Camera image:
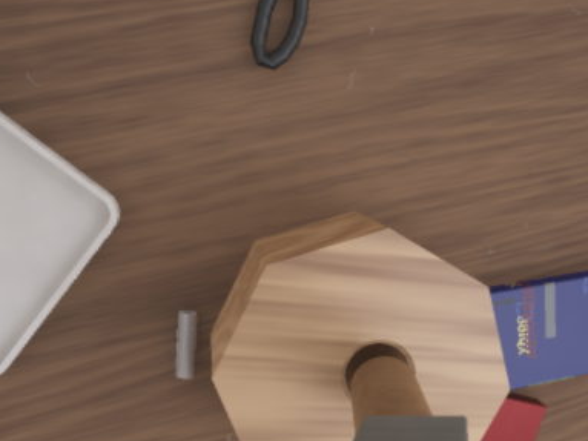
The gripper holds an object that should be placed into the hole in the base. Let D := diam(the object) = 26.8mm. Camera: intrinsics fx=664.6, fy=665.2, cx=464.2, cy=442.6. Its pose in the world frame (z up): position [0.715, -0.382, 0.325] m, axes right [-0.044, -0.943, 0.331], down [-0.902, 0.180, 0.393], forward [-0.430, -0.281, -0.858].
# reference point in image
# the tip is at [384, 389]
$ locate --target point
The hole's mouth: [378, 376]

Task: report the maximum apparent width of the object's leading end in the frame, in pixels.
68
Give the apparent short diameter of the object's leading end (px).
64
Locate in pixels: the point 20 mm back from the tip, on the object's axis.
[388, 405]
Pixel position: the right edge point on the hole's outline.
[410, 372]
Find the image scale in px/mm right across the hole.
2.4
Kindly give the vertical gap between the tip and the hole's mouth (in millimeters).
10
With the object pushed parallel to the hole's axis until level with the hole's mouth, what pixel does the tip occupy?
[378, 381]
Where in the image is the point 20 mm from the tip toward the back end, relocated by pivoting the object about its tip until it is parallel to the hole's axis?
[396, 407]
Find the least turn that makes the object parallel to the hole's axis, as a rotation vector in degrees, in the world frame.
[8, -3, 0]
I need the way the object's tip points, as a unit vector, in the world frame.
[-0.06, -0.14, -0.99]
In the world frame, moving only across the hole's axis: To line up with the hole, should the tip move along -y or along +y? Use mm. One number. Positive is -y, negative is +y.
0
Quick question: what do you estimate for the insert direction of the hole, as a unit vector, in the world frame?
[0.00, 0.00, -1.00]
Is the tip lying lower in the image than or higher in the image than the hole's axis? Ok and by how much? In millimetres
2 mm lower
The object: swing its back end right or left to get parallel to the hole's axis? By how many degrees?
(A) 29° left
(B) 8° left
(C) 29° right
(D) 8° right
D
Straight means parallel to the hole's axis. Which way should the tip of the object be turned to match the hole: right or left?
Left
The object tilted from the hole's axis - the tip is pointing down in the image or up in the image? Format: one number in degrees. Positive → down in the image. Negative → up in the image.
3
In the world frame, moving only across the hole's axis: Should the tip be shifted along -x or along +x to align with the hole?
+x
